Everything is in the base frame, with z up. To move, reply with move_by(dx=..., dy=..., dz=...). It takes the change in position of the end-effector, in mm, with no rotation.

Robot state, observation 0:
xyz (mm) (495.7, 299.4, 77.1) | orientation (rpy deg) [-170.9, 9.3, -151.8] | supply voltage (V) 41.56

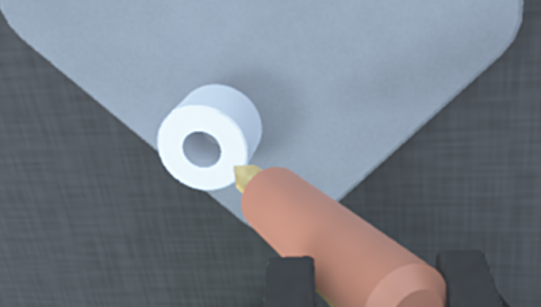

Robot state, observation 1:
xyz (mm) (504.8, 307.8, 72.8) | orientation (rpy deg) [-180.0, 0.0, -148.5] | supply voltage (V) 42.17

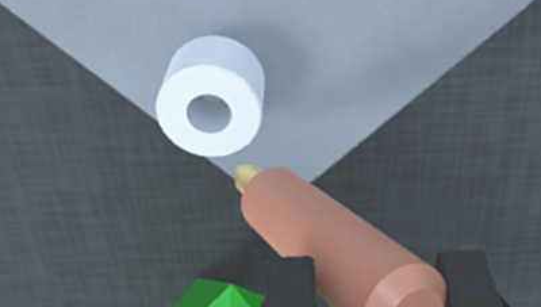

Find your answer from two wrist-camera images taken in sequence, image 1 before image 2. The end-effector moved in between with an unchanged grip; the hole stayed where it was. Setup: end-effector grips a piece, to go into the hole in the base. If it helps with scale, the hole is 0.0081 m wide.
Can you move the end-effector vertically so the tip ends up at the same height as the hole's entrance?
move_by(dx=0.0, dy=0.0, dz=-0.3)
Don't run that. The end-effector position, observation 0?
(495.7, 299.4, 77.1)
